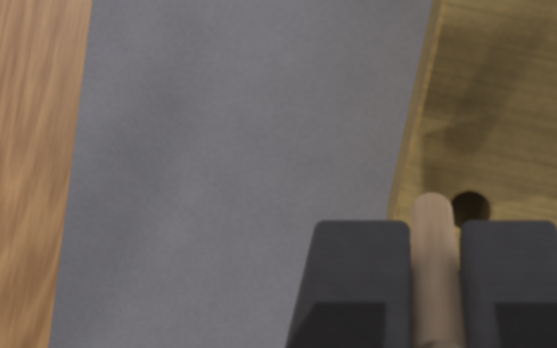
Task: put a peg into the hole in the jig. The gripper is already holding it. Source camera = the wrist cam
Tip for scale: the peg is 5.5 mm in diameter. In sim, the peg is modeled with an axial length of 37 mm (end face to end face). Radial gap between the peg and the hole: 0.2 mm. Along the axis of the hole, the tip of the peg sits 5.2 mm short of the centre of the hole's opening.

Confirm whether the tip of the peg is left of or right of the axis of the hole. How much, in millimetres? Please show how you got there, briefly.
Leading end at (431, 212), hole at (469, 212)
Gap along the axis ≈ 5.2 mm
Pushed straight in, it lands at (431, 197)
Its miss has a component of 37.3 px left
Scale that way ≈ 7.36 px/mm
Offset = 37.3 / 7.36 = 5.1 mm
=> left, 5.1 mm
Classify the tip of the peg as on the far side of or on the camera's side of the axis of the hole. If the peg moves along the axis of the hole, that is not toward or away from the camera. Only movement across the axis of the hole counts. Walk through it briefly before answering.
Leading end at (431, 212), hole at (469, 212)
Gap along the axis ≈ 5.2 mm
Pushed straight in, it lands at (431, 197)
Its miss has a component of 18.1 px towards the camera
Scale that way ≈ 6.87 px/mm
Offset = 18.1 / 6.87 = 2.6 mm
=> camera's side
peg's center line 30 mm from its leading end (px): (437, 326)
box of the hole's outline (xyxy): [448, 192, 491, 232]
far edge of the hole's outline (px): (471, 232)
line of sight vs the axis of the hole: 23°
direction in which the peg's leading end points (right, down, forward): [0.03, -0.26, 0.97]
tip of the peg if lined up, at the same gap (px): (472, 228)
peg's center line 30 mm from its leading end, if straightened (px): (435, 326)
